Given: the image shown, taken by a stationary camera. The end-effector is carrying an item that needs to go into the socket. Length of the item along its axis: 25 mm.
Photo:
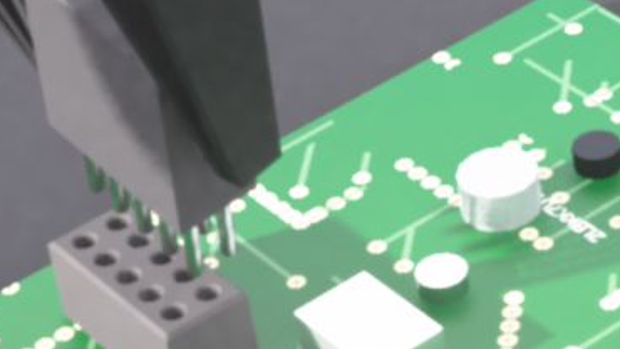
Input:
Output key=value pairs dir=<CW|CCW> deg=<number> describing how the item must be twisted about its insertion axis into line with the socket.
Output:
dir=CW deg=2.1
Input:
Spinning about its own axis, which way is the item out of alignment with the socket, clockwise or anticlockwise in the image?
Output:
It's out anticlockwise.
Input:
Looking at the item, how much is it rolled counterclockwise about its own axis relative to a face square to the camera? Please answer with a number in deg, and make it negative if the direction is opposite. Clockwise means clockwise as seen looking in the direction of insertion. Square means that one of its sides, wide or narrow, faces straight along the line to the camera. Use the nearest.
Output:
30.3
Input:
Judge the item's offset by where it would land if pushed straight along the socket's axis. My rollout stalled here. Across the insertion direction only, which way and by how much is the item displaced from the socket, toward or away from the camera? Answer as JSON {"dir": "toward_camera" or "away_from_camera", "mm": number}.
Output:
{"dir": "away_from_camera", "mm": 1}
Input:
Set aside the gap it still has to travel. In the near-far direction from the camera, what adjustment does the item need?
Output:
Move it nearer the camera.
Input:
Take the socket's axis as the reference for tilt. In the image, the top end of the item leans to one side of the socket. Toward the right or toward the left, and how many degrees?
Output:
Toward the right, 1.8°
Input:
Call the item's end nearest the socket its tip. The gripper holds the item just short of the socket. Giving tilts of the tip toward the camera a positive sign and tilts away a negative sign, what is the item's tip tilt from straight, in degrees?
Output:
-8.5°
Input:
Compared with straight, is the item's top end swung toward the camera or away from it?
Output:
The top end is swung toward the camera.
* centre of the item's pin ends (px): (162, 218)
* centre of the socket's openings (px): (145, 266)
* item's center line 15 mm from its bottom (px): (141, 89)
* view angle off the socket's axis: 53.1 deg
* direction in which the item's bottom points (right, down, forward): [0.04, 0.76, 0.65]
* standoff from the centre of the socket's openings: 4 mm
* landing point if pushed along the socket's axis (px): (170, 253)
